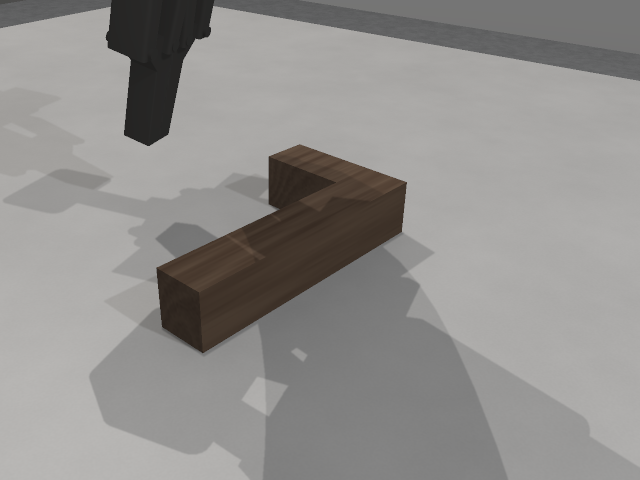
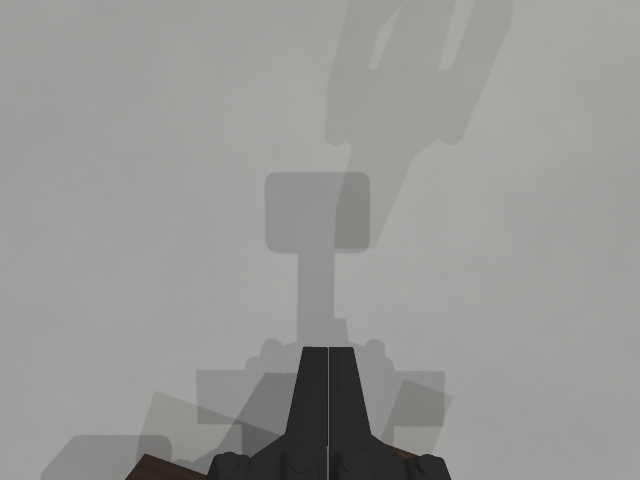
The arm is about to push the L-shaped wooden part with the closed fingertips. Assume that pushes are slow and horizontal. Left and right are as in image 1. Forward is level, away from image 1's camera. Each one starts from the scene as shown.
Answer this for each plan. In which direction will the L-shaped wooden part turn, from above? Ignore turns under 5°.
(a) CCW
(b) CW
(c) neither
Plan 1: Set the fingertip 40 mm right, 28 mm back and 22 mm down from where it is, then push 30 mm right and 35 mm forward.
b
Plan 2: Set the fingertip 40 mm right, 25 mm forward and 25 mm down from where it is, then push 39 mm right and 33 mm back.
b
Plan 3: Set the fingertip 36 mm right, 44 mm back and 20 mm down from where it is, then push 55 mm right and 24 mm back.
a
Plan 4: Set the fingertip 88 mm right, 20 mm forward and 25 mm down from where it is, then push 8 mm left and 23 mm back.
c
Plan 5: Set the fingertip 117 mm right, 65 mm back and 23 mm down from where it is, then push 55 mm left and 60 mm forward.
a
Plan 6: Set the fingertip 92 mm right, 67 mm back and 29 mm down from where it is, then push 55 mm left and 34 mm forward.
b
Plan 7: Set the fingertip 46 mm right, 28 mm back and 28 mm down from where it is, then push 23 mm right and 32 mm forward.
b
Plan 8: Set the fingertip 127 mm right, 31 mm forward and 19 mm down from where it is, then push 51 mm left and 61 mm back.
c
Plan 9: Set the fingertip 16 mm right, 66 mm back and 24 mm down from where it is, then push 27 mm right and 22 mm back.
a
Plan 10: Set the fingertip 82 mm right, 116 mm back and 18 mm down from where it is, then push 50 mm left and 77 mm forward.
b
